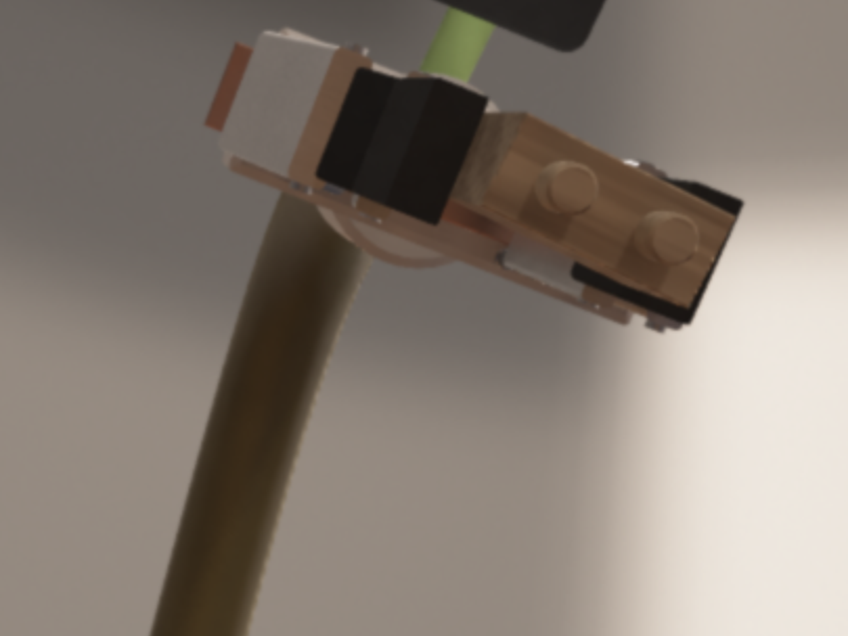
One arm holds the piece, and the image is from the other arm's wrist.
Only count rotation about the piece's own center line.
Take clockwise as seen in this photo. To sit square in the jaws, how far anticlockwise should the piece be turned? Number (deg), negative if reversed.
+4.4
